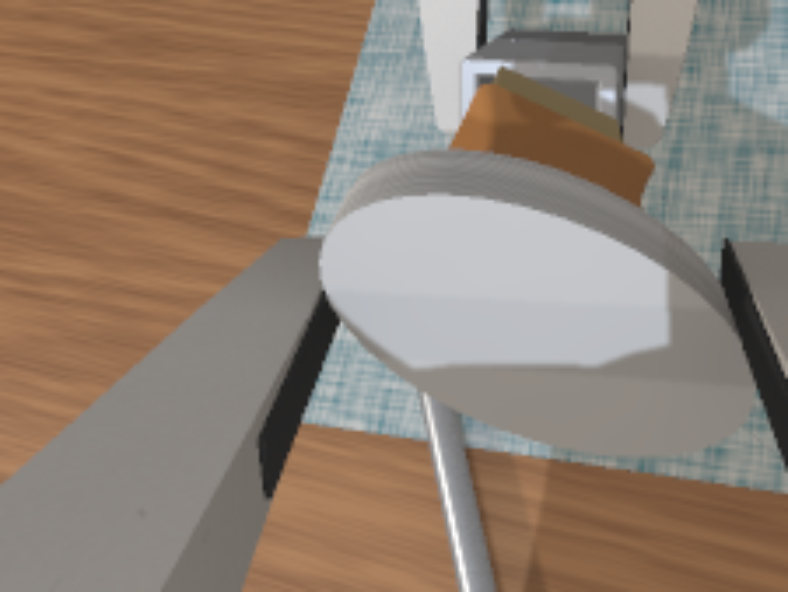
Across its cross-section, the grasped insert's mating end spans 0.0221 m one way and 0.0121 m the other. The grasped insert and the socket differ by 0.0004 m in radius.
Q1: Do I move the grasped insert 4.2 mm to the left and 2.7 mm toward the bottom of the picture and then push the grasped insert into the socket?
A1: Not yet. Swing the grasped insert's rear end 10.1 degrees to the left and 5.8 degrees toward the top of the picture, pivoting on its tip. Roll it 25.4 degrees anticlockwise, as seen from its rear end. Then make that move, and push it straight in.

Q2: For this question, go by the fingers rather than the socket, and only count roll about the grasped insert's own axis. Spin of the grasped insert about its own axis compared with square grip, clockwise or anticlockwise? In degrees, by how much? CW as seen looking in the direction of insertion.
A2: clockwise, 25.4 degrees
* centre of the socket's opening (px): [536, 114]
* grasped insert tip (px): [543, 120]
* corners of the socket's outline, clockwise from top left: [477, 77], [597, 84], [595, 151], [477, 142]
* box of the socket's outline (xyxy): [477, 77, 597, 151]
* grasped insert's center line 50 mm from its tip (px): [543, 258]
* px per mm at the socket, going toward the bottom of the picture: 5.1
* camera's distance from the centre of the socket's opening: 17.3 cm
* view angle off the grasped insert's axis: 19.6 degrees
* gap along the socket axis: 15.3 mm
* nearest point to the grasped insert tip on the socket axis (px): [520, 134]
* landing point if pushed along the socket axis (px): [558, 101]
